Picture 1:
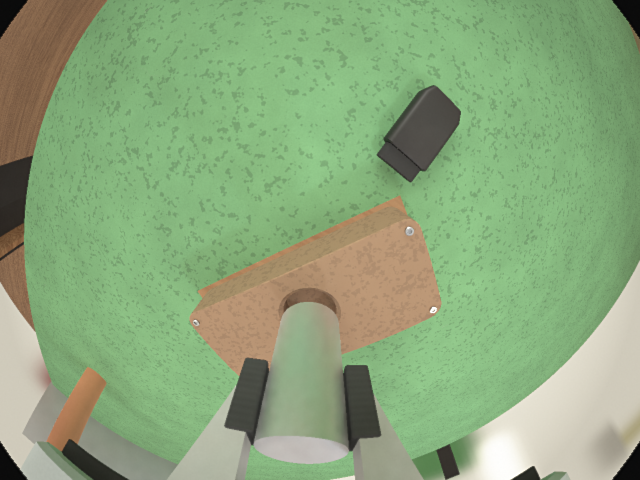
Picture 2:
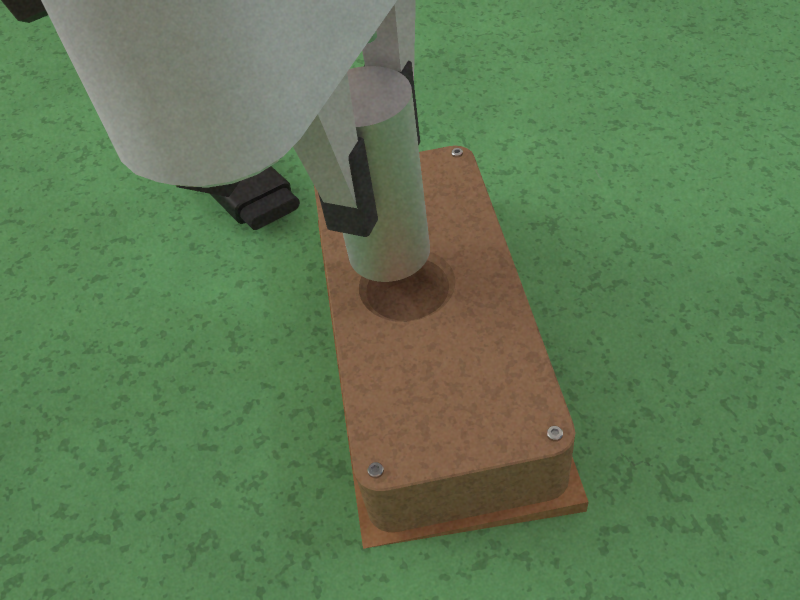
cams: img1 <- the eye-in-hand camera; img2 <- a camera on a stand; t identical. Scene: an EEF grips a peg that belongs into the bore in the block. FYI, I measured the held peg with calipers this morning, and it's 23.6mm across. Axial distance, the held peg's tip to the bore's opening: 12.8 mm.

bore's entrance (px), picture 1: (309, 314)
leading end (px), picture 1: (309, 325)
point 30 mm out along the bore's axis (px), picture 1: (306, 363)
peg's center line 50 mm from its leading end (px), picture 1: (301, 442)
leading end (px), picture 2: (389, 250)
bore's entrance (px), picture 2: (406, 283)
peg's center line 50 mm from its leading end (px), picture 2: (363, 105)
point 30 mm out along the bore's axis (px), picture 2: (395, 209)
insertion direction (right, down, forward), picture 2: [0.11, 0.64, 0.76]
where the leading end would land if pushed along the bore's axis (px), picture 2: (394, 280)
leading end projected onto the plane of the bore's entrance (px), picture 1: (310, 307)

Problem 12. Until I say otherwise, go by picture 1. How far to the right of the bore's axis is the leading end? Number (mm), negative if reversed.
0

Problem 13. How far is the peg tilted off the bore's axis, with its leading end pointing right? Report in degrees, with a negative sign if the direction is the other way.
1

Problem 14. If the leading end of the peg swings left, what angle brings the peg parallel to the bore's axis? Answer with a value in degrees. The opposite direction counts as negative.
1

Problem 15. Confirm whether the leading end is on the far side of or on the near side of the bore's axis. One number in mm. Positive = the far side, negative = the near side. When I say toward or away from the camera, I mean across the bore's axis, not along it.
-4
